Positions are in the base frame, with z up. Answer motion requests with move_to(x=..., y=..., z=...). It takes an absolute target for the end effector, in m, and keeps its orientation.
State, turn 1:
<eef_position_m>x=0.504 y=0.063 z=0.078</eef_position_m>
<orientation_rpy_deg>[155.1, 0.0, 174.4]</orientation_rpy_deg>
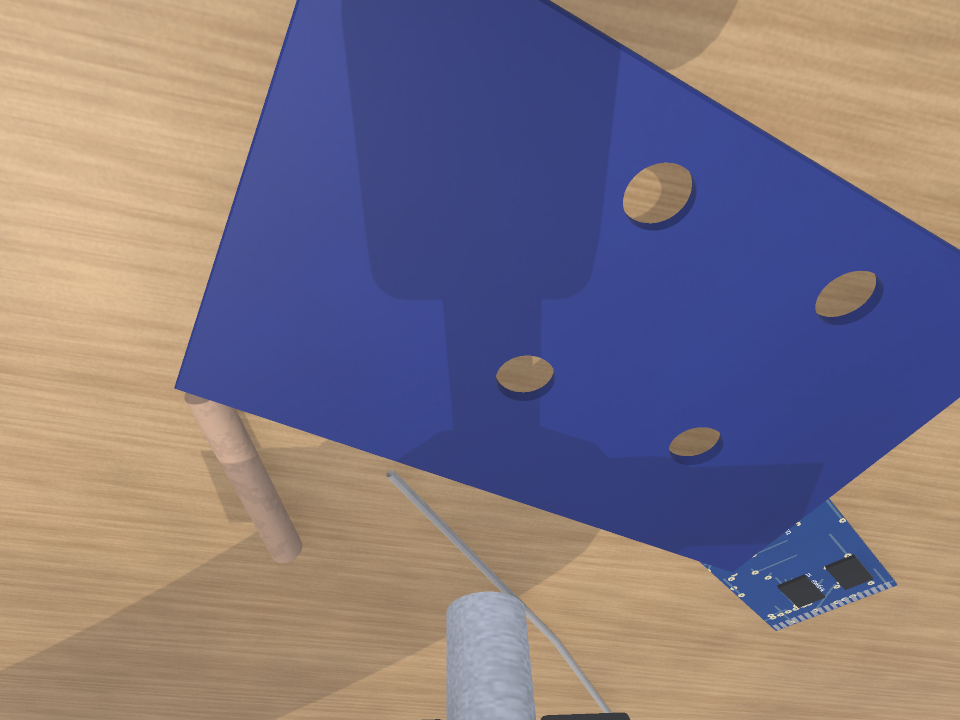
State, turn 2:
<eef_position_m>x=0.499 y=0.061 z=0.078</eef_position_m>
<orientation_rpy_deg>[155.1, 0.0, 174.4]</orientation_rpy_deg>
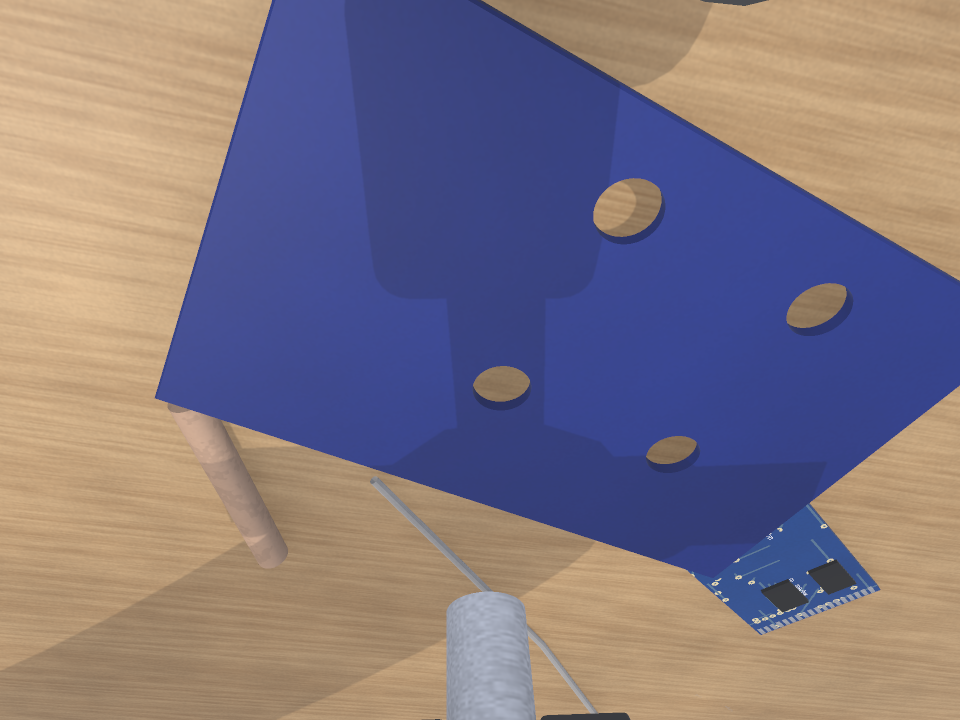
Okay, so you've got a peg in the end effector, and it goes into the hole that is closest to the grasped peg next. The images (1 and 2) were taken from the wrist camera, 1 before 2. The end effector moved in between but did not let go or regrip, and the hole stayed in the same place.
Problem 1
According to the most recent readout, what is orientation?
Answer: [155.1, 0.0, 174.4]
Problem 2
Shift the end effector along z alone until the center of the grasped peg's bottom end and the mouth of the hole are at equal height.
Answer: move_to(x=0.499, y=0.061, z=0.036)
